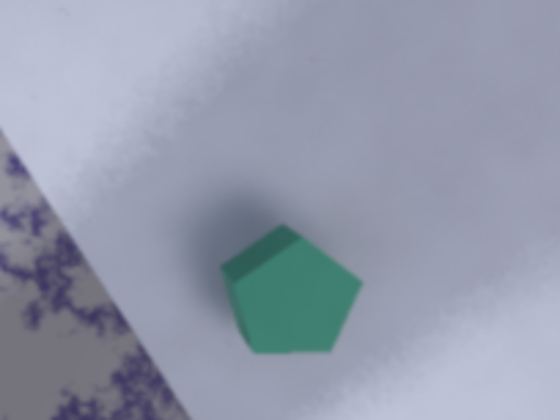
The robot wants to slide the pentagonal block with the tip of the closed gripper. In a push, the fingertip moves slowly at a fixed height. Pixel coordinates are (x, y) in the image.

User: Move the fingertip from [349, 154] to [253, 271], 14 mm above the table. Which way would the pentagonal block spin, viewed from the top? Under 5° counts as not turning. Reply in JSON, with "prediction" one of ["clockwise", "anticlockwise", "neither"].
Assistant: {"prediction": "anticlockwise"}
